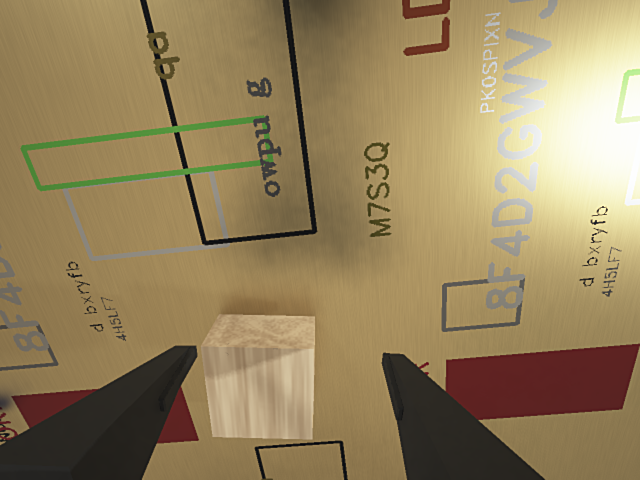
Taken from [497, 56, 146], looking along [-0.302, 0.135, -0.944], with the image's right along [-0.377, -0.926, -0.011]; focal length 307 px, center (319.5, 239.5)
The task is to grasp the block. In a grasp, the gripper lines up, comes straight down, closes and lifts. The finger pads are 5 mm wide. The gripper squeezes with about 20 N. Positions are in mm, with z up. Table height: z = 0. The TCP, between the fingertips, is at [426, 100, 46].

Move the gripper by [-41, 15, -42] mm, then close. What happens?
A finger hits the block on the way in.

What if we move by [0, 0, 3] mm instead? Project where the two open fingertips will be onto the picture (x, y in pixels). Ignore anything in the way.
[193, 355] and [383, 362]

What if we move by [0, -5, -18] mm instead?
[223, 319] and [385, 326]

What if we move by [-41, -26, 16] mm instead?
[295, 440] and [488, 448]

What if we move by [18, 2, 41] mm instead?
[94, 407] and [382, 418]
